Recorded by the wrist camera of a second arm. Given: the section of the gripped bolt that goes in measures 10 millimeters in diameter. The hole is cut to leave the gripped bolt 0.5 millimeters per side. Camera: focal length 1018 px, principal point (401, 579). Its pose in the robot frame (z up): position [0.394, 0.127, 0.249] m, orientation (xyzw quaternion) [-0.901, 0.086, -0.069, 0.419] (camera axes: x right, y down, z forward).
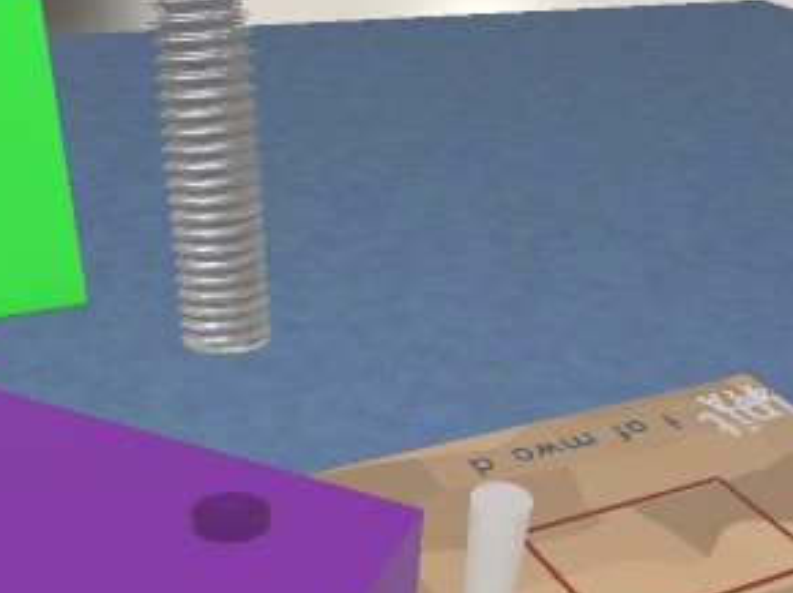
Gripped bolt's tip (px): (226, 340)
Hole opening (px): (231, 516)
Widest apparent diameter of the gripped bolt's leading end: 87 px
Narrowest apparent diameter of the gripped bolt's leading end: 28 px
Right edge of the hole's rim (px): (274, 514)
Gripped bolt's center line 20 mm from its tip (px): (211, 147)
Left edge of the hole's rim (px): (187, 519)
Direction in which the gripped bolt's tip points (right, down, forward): [-0.01, 0.85, 0.53]
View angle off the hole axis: 54°
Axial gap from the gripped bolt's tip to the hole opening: 25.2 mm
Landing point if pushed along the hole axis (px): (238, 522)
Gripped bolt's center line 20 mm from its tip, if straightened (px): (215, 154)
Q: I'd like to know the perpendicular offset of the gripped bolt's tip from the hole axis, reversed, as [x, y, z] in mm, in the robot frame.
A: [-0.7, 1.4, 0.0]
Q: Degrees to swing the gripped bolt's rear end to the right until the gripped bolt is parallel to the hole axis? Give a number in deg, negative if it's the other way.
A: 1
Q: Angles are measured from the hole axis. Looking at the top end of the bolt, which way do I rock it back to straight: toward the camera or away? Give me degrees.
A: Toward the camera, 8°
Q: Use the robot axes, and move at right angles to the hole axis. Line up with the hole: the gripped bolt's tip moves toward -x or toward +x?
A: -x
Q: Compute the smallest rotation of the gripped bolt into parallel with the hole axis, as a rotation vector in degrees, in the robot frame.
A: [8, 1, 0]
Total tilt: 8°
